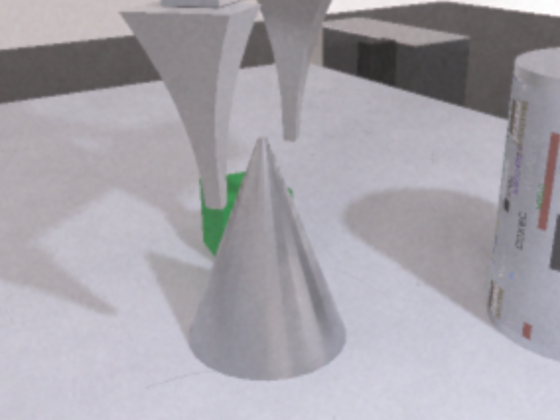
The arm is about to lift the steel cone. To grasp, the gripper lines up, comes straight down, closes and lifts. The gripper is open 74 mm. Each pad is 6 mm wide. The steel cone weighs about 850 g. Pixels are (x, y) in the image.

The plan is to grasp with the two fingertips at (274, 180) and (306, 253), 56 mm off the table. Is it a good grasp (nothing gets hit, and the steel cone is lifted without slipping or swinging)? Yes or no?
No
